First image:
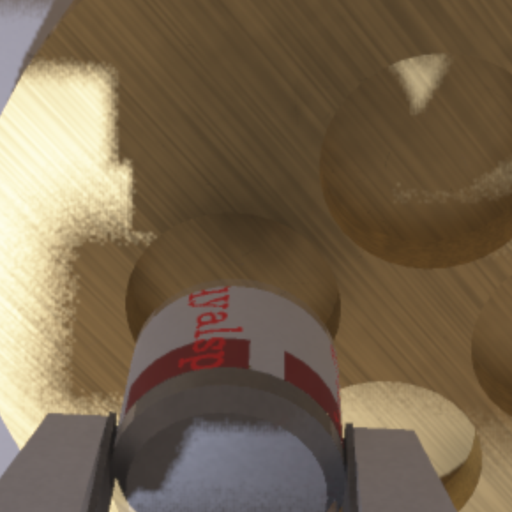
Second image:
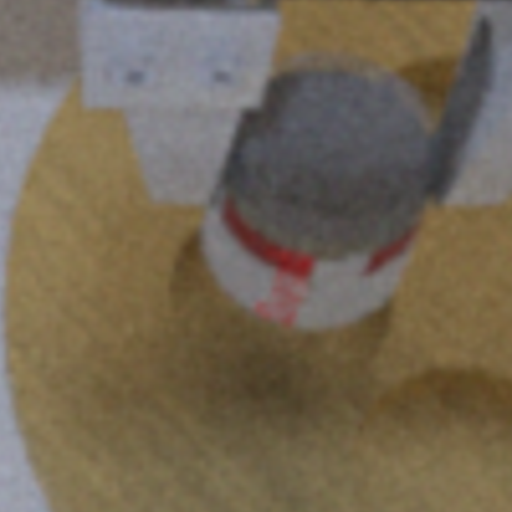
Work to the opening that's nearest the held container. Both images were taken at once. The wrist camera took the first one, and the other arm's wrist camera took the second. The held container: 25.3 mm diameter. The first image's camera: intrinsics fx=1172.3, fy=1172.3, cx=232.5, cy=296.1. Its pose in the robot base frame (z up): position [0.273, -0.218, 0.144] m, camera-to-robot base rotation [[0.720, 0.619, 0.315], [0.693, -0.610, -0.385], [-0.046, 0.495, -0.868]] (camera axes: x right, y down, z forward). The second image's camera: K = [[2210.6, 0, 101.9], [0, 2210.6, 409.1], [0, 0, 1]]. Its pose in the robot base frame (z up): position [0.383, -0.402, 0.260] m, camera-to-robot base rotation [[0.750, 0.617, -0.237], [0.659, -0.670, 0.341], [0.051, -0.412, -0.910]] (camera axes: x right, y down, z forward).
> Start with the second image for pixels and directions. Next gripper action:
It's lined up and straight, so guide it straight in.
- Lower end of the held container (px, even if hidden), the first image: (236, 359)
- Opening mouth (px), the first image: (232, 310)
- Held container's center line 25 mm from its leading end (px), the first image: (226, 486)
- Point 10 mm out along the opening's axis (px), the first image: (229, 350)
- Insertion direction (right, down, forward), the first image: [0.05, -0.49, 0.87]
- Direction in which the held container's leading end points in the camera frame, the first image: [0.04, -0.49, 0.87]
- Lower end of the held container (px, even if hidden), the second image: (301, 249)
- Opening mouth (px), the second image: (281, 293)
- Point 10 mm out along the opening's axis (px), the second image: (291, 256)
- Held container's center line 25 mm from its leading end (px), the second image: (332, 144)
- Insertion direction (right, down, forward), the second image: [-0.05, 0.41, 0.91]
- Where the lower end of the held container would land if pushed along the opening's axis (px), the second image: (289, 294)
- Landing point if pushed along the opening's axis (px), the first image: (239, 311)
